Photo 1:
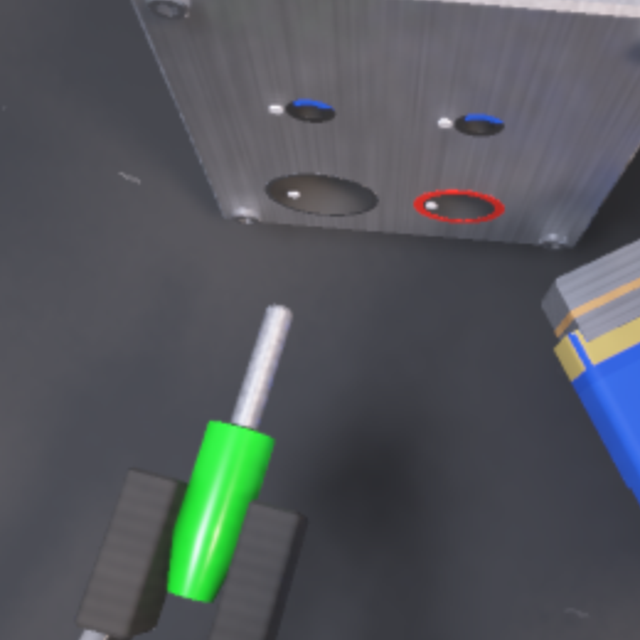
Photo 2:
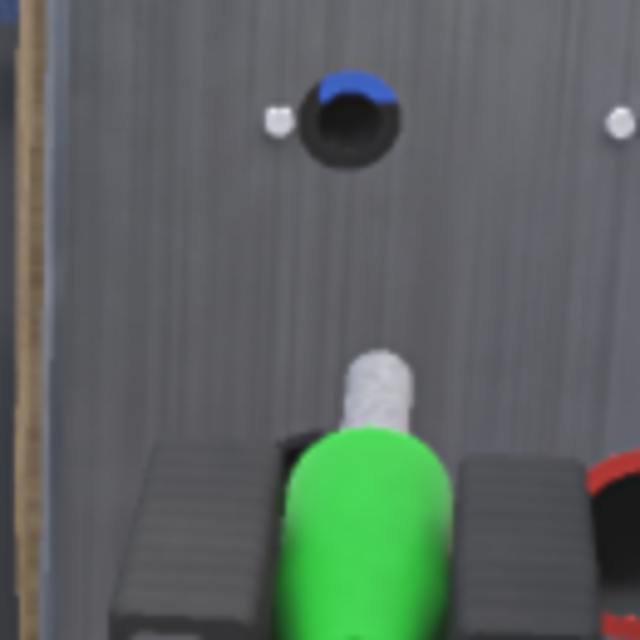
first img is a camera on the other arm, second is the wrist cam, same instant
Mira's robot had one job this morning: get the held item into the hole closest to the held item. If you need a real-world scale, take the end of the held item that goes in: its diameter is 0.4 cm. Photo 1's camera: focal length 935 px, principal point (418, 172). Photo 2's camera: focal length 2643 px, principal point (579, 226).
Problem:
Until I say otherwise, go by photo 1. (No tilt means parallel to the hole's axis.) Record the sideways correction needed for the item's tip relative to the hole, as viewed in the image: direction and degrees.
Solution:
Left, 10°
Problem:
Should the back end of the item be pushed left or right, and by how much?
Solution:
Right, 10°
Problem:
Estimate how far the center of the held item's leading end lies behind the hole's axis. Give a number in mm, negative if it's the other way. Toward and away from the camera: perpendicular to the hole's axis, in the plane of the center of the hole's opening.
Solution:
7.9
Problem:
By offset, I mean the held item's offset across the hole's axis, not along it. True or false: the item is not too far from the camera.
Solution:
False
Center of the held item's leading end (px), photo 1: (281, 307)
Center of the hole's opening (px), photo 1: (310, 111)
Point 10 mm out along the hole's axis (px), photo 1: (302, 172)
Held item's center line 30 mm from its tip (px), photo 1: (214, 521)
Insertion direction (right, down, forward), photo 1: [0.07, -0.92, 0.39]
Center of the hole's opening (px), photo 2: (349, 121)
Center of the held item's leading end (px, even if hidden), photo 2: (379, 376)
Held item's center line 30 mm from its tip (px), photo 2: (362, 602)
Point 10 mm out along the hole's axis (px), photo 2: (368, 166)
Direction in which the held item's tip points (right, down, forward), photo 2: [-0.04, -0.34, 0.94]
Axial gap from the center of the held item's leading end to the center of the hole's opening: 28.3 mm
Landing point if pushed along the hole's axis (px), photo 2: (324, 221)
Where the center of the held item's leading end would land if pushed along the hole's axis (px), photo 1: (304, 132)
